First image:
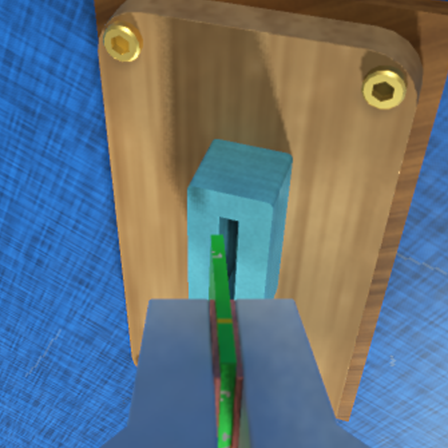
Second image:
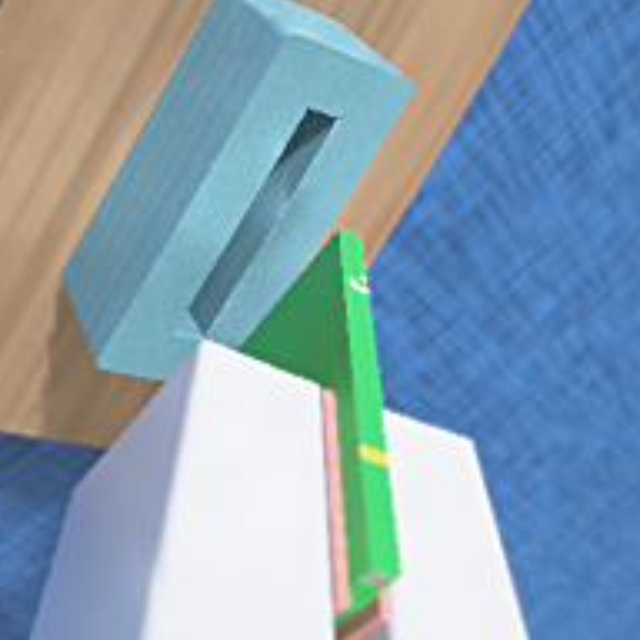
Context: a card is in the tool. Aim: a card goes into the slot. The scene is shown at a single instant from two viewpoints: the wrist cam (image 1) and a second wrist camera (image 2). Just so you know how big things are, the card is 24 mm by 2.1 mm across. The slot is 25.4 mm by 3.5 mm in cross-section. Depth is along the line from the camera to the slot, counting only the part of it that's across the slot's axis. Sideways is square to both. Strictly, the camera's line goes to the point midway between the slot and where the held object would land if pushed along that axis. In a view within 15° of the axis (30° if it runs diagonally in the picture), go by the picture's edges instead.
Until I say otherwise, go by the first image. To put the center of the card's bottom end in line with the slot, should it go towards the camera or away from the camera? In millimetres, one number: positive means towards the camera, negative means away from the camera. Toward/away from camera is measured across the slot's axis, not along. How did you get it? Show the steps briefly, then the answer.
The first image: leading end at (214, 292), slot at (226, 269)
The second image: leading end at (270, 325), slot at (254, 231)
Let g be the gap along the axis, d the offset away from the first image's camera, and s the offset to the right in the first image
s ≈ -0.3 mm
In the first image it looks 4.6 mm out along the axis: 0.76 g + 0.65 d = 4.6
In the second image it looks -3.7 mm across the axis (right is positive): 0.96 d - 0.29 s = -3.7
Solving: g = 9.4 mm, d = -3.9 mm
Final answer: -3.9
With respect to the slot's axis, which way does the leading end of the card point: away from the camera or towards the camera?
Away
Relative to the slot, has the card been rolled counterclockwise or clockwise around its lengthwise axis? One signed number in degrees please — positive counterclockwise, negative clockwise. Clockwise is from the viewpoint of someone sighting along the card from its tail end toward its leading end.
1
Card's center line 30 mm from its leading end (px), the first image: (224, 417)
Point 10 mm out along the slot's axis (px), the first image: (209, 307)
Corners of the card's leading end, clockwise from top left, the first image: (210, 234), (223, 234), (218, 345), (206, 345)
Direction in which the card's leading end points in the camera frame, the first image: [0.00, -0.57, 0.82]
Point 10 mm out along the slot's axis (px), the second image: (302, 296)
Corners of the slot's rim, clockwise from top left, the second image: (308, 109), (338, 120), (204, 339), (174, 333)
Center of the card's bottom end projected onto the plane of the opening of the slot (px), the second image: (228, 262)
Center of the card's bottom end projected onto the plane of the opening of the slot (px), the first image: (230, 255)
